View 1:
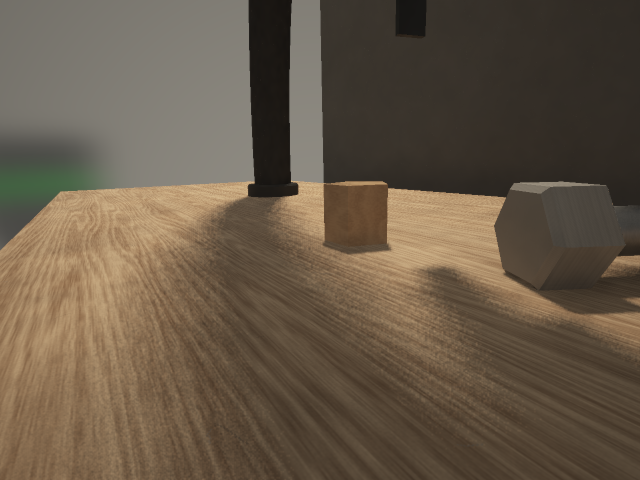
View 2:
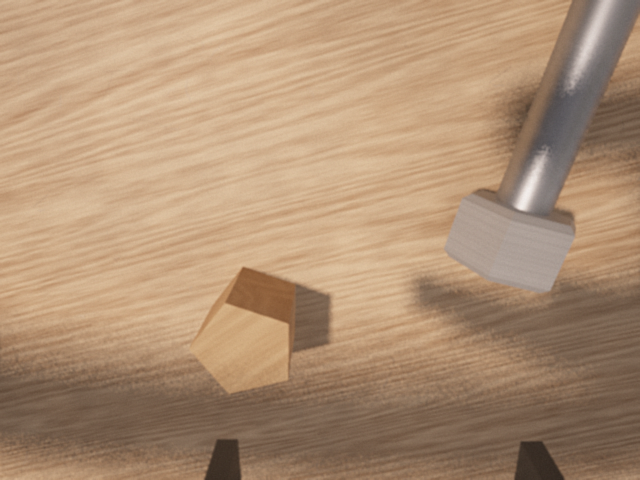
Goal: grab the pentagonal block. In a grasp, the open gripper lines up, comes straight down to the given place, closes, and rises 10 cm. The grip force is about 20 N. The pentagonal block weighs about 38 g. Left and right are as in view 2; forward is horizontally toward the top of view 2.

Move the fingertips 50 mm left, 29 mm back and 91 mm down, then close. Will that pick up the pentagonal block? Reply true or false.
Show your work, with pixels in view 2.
Open fingertips: (171, 352) and (308, 353)
Their height above the table: 46 mm
Way in: clear.
Between the pads: nothing. They close 4 mm short of it.
Answer: false
